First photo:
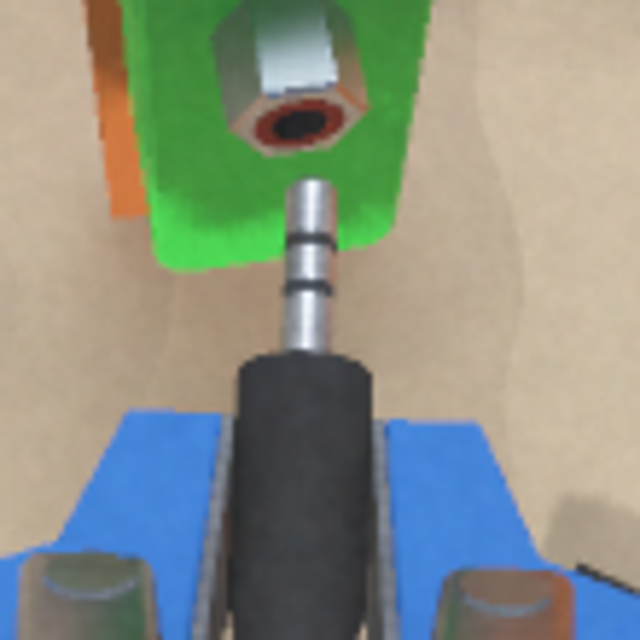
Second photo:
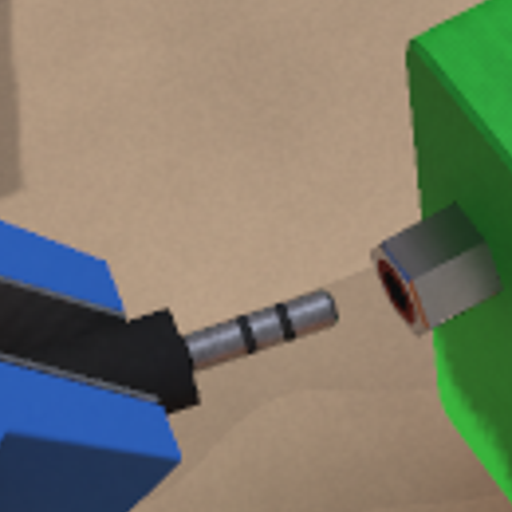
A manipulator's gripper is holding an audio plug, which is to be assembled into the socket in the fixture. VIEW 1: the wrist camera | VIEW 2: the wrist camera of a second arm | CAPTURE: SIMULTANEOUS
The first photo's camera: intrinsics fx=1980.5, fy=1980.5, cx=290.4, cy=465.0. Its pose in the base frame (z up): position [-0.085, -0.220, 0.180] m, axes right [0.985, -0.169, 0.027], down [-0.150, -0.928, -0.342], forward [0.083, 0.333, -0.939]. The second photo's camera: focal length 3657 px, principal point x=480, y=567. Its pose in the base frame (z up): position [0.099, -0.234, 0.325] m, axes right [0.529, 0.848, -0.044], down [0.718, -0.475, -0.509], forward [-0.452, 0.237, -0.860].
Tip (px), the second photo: x=334, y=305
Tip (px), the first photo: x=312, y=185
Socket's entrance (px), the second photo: x=396, y=291
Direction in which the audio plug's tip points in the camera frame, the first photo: [0.04, -0.94, 0.33]
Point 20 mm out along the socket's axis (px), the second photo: x=202, y=395
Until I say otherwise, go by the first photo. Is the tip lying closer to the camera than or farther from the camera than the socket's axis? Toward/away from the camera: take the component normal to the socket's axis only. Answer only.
Closer
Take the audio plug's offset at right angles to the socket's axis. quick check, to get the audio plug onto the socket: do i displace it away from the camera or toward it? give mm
away from the camera, 2.4 mm
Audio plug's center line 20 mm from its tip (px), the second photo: x=118, y=377
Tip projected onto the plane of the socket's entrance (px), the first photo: x=296, y=107
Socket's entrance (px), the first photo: x=299, y=124
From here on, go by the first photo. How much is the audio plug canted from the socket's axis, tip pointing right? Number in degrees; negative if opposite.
11.8
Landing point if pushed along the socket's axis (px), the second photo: x=393, y=273
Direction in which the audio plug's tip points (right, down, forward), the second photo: [0.94, -0.32, 0.13]
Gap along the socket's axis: 6.2 mm
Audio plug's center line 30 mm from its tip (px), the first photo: x=296, y=612
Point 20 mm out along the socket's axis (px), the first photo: x=350, y=384
